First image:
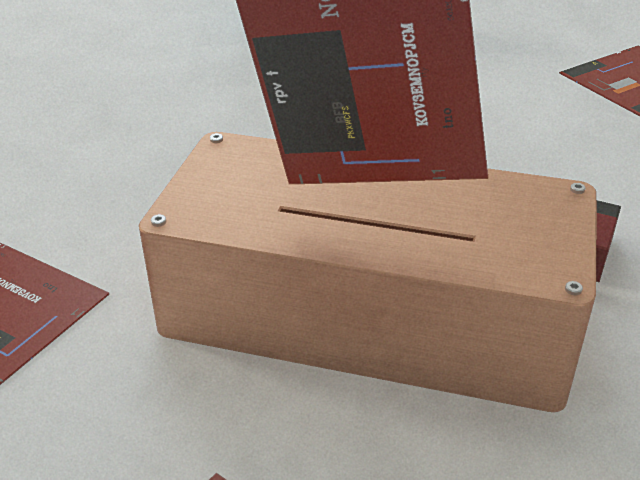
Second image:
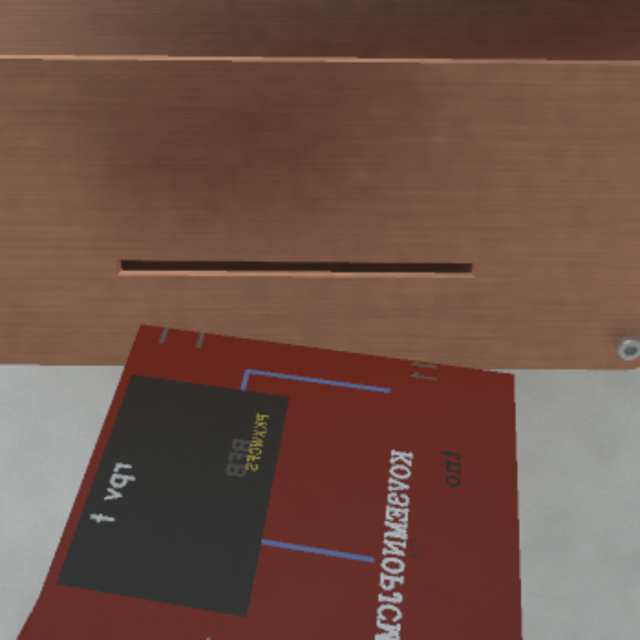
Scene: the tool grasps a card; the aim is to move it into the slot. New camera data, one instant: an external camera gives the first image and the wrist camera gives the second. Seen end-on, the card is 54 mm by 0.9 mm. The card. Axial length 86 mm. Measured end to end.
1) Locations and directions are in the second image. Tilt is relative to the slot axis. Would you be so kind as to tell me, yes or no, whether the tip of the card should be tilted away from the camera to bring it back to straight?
Yes

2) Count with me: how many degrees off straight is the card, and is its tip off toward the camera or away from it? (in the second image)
2 degrees, toward the camera.

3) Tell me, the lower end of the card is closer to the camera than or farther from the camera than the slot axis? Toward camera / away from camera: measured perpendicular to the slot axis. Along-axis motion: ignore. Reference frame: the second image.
Farther

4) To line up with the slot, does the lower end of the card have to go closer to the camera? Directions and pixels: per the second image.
Yes

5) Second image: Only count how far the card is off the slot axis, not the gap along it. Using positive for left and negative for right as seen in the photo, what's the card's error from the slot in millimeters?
-2.4 mm

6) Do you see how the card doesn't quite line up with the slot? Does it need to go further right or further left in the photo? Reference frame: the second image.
It needs to go further left.
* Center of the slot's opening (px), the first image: [374, 223]
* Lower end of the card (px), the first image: [384, 181]
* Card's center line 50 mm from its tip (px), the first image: [349, 3]
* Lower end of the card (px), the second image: [322, 349]
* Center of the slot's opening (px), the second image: [297, 269]
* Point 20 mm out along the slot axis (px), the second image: [305, 355]
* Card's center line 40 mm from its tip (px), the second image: [280, 593]
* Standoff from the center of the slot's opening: 16.1 mm
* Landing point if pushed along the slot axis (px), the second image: [313, 281]
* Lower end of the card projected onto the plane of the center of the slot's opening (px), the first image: [382, 229]

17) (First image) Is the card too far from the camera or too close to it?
Too close to the camera, by 2.8 mm.
